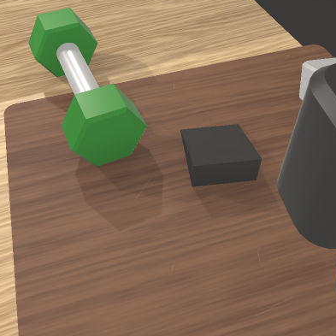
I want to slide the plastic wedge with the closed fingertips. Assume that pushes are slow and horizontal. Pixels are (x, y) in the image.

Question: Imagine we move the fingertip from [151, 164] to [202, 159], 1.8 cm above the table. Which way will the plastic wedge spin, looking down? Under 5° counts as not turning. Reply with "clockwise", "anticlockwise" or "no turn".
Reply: anticlockwise
